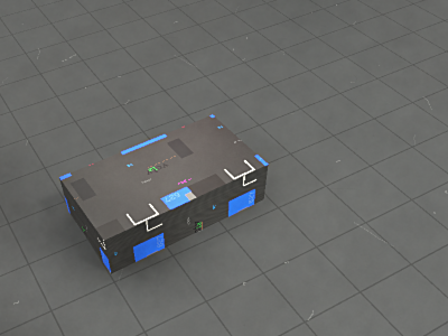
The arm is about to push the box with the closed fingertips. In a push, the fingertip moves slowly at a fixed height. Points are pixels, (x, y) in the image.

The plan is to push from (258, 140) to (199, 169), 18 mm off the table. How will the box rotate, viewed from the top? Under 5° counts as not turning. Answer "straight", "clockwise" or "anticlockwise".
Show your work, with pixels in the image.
In the image, it goes mostly left.
The center of mass is at (165, 188).
The push's line passes through the center of mass.
Pushing left, through the center of mass, slides it with almost no turn.
Answer: straight
